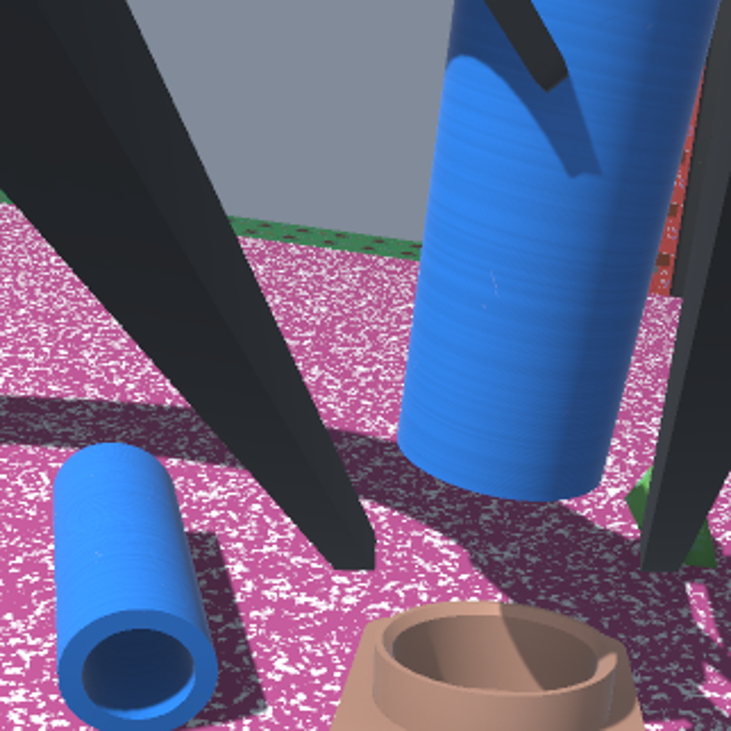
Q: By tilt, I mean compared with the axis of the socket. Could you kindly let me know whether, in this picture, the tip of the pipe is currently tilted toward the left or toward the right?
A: The tip is tilted toward the left.
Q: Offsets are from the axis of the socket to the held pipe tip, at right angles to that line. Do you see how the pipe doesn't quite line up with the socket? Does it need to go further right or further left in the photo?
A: It needs to go further right.
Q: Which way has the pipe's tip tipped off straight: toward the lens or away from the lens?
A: Away from the lens, by 10°.
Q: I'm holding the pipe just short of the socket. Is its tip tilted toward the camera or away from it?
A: Away from the camera.
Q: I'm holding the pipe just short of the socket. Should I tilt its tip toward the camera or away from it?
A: Toward the camera.
